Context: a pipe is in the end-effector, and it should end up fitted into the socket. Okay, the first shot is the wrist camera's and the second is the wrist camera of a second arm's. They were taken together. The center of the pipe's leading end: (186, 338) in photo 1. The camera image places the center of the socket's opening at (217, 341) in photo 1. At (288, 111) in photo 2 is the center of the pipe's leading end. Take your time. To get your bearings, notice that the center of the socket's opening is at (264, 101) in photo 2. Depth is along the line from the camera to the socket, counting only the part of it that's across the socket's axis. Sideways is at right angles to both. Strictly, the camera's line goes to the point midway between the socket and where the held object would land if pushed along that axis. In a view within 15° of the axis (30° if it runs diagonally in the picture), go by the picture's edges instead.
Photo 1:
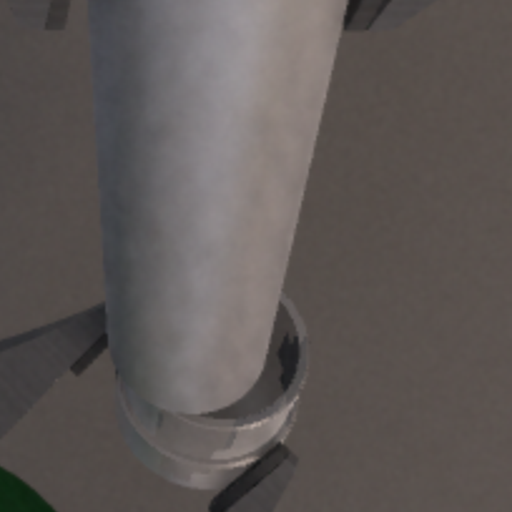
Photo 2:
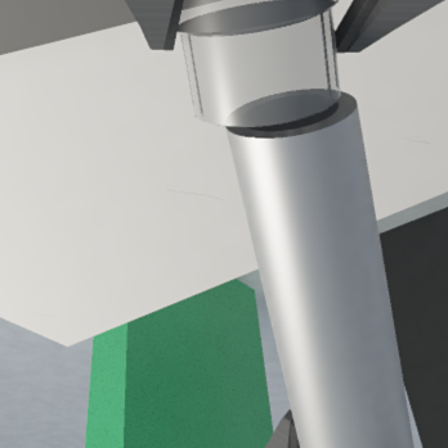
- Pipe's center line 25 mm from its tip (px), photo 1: (191, 274)
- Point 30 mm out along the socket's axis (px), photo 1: (238, 273)
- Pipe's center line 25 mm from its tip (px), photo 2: (309, 214)
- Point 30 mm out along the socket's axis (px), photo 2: (280, 223)
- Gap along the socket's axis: 2 mm
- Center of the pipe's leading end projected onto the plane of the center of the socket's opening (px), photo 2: (287, 103)
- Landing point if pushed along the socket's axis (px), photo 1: (185, 342)
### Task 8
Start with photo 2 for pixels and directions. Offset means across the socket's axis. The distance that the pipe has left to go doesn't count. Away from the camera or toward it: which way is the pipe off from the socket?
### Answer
toward
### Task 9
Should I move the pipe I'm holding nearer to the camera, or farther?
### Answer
I should move it farther.
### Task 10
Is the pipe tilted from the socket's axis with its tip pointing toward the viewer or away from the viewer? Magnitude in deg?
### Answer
Toward, 1°
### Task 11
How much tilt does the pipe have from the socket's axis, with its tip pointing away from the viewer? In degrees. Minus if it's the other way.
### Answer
-1
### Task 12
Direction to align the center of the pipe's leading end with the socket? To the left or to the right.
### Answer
Left
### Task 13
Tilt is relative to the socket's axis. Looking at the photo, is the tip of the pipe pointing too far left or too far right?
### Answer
It's pointing too far left.
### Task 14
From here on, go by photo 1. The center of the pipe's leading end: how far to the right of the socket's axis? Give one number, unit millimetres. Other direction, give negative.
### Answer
-5
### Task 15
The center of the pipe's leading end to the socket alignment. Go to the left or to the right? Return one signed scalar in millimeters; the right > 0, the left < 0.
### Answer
+5
